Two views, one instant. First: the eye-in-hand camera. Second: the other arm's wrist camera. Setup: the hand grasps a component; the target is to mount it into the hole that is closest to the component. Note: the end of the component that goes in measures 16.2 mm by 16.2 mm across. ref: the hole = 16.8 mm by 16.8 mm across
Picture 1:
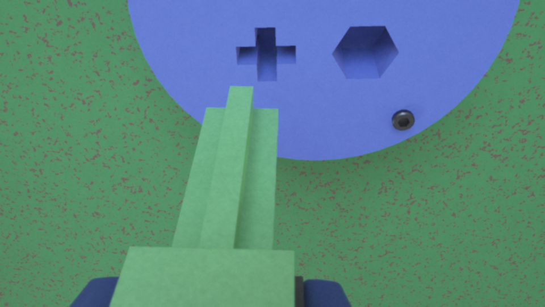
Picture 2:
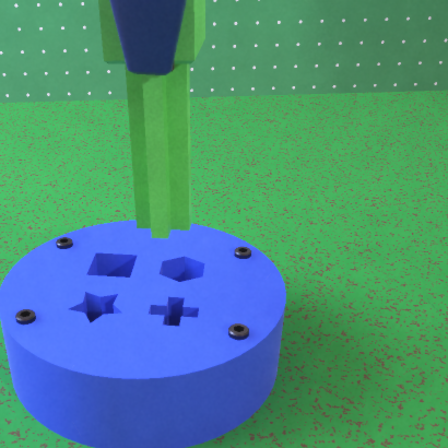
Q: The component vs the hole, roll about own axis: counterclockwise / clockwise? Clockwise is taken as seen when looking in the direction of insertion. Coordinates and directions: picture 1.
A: Clockwise
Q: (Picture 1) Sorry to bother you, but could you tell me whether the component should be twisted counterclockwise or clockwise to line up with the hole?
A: Counterclockwise
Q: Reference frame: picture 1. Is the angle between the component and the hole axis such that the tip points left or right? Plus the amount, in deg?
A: Right, 1 degree
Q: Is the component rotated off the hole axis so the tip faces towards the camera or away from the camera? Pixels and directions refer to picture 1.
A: Away
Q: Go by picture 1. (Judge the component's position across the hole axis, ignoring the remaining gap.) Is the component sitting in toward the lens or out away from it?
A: in
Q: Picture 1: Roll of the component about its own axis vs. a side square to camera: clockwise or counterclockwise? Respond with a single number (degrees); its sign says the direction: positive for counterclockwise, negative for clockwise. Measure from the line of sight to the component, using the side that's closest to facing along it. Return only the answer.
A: +9
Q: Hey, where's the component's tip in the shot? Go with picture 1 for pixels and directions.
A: (242, 117)
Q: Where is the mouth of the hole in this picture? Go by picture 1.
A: (266, 55)
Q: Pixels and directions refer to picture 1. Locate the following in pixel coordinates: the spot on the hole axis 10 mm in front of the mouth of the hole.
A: (265, 72)
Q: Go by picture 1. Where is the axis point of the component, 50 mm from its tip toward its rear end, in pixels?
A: (217, 294)
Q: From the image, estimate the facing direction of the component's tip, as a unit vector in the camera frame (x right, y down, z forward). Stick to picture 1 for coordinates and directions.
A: [0.03, -0.59, 0.81]
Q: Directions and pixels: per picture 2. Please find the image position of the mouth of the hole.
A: (173, 311)
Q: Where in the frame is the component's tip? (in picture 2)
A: (164, 225)
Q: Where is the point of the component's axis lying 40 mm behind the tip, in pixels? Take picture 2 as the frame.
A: (158, 93)
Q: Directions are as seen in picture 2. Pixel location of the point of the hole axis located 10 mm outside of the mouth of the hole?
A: (173, 286)
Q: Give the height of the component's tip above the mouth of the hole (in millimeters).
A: 34.7 mm
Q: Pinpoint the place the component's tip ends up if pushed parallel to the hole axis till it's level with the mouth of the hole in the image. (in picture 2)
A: (165, 317)
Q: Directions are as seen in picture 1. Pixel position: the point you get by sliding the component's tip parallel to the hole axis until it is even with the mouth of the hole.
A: (251, 48)
